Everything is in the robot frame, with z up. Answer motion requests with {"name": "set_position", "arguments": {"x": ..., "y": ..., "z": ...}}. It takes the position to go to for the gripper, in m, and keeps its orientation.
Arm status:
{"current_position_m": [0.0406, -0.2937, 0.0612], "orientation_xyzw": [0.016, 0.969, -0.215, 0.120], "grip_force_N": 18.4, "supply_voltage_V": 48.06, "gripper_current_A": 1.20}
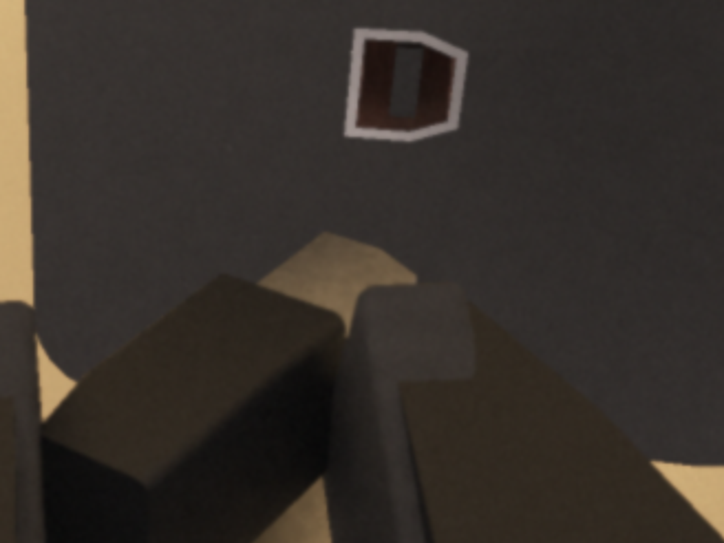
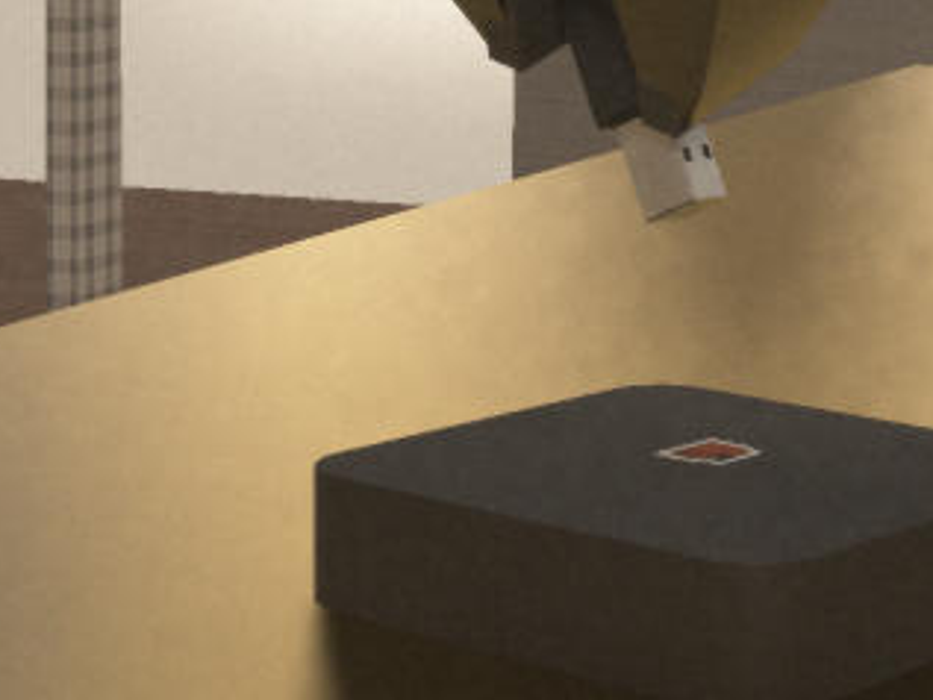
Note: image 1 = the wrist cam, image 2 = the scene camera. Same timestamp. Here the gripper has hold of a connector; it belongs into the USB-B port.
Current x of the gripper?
0.0406 m
